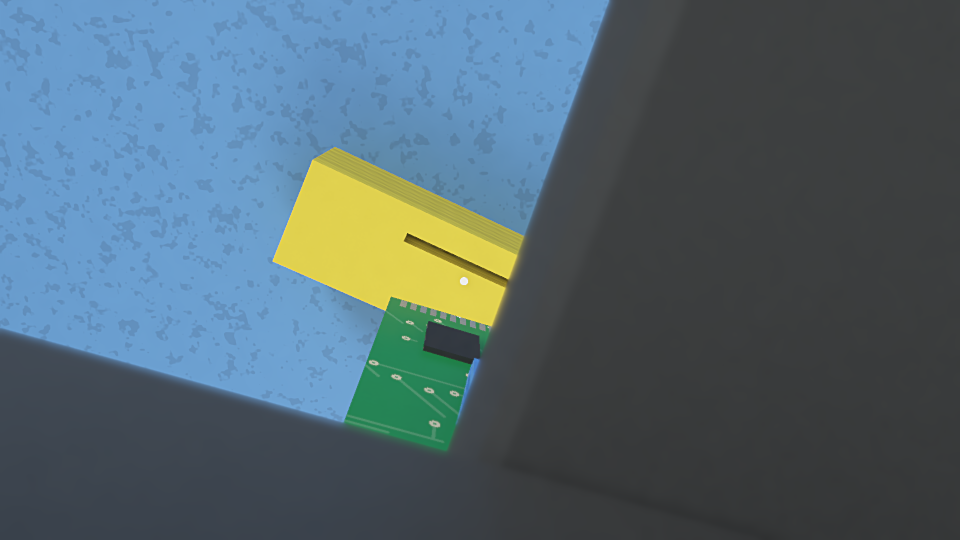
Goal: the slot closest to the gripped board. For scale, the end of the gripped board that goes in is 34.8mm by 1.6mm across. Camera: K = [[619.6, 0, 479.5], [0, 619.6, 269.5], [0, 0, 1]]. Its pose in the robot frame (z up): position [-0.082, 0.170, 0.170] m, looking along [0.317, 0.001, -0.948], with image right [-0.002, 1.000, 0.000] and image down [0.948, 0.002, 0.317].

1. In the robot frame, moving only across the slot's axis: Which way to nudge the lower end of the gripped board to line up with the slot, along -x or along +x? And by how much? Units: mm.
-x, 1.3 mm

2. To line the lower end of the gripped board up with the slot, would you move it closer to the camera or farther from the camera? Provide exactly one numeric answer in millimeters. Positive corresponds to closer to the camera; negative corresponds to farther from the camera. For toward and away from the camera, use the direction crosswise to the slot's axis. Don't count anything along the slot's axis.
1.2

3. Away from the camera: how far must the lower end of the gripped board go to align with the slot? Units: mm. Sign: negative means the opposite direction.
-1.2

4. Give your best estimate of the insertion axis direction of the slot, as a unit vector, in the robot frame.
[0.00, 0.00, -1.00]

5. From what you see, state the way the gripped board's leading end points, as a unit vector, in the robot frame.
[0.05, -0.02, -1.00]

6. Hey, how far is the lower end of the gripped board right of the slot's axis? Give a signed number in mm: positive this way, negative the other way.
1.2

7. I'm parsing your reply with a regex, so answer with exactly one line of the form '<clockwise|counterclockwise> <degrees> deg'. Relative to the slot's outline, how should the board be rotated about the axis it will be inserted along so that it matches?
clockwise 7.8 deg

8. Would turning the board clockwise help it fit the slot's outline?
Yes.

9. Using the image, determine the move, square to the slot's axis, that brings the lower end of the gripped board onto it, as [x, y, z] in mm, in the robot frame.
[-1.3, -1.1, 0.0]

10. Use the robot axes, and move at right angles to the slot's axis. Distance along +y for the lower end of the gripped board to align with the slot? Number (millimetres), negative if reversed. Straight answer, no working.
-1.1

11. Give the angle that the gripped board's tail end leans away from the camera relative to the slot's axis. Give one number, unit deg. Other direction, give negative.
-3.0

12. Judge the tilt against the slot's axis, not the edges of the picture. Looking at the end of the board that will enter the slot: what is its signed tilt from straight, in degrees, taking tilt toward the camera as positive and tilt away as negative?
-3.0°

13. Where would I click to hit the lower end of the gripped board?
[474, 324]

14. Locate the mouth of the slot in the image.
[470, 267]

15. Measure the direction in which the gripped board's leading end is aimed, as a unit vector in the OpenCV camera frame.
[-0.02, -0.27, 0.96]

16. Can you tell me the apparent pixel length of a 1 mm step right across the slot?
4.0

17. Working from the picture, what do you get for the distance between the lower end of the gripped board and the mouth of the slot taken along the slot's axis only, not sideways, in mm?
32.8 mm
